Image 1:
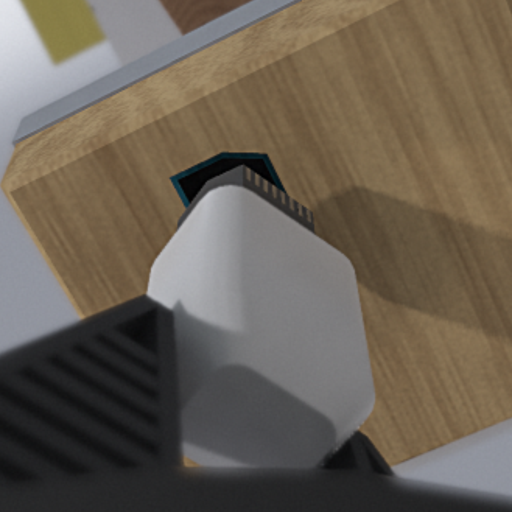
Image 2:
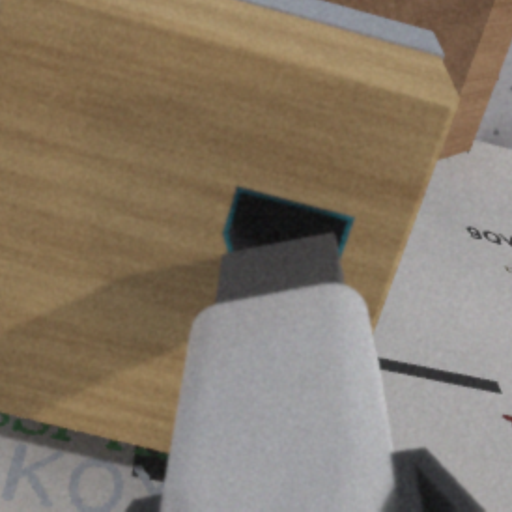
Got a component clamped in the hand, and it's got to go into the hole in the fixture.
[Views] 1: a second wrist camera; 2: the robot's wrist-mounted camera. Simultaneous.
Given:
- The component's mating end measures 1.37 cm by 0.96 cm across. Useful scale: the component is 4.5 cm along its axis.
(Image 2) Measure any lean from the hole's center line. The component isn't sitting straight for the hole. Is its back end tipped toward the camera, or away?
Toward
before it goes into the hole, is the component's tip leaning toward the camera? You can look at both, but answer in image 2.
no
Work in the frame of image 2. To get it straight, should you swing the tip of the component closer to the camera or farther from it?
closer
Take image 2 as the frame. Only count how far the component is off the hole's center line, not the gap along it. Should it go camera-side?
Yes.
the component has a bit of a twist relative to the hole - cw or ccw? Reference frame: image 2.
ccw
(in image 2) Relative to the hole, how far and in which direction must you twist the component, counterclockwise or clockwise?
Twist it 28° clockwise.
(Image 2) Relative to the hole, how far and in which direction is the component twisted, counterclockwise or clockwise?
It's twisted 28° counterclockwise.
